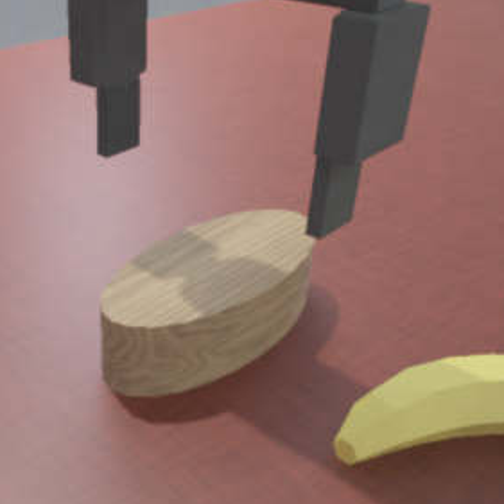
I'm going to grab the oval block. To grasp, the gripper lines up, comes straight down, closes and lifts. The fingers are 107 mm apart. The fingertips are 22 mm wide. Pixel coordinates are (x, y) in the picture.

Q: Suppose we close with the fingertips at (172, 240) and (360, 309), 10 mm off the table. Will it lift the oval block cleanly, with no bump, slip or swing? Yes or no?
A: Yes
